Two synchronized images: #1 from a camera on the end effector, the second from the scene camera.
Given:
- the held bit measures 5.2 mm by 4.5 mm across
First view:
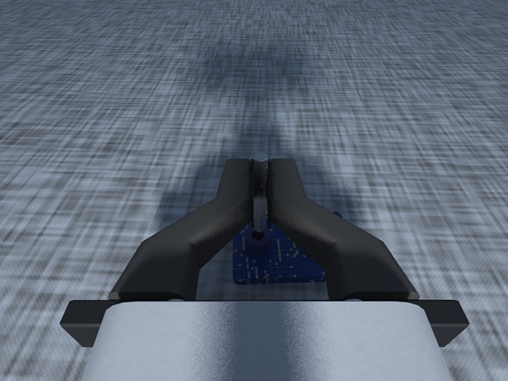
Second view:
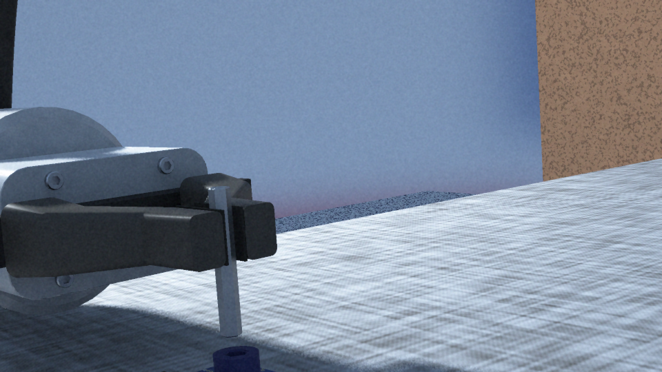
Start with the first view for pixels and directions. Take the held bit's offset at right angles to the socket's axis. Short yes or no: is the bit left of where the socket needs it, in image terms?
No
